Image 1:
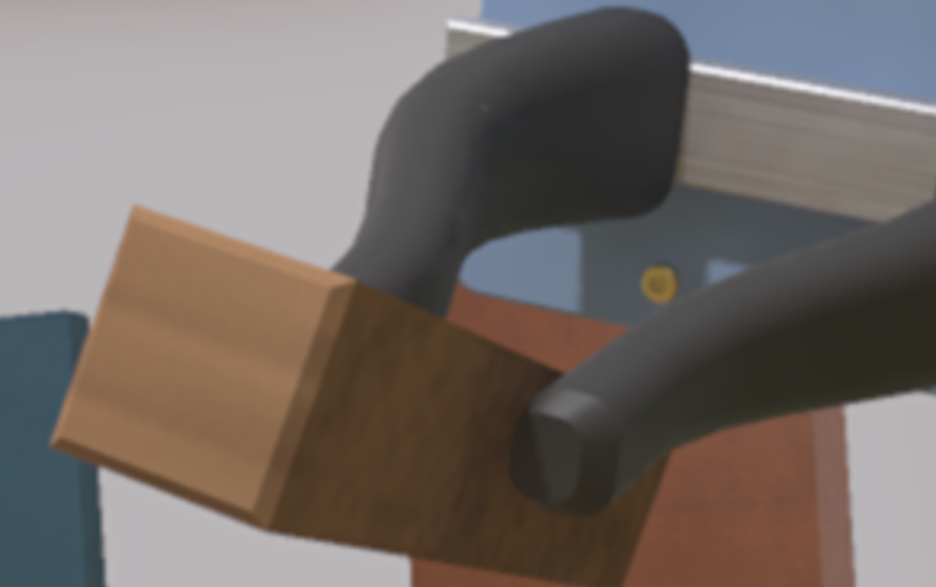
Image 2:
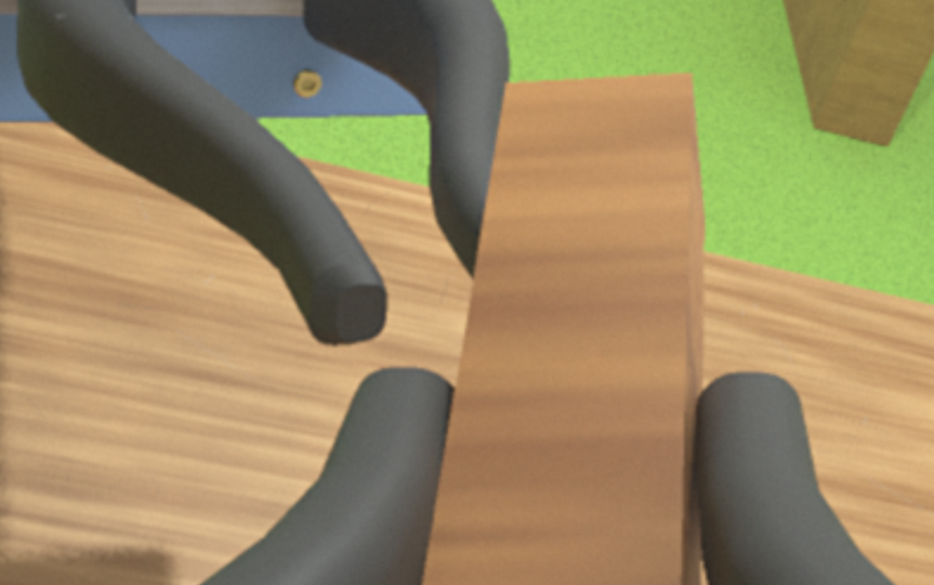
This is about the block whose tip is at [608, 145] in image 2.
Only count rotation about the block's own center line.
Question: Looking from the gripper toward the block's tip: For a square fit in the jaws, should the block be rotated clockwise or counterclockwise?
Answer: Clockwise
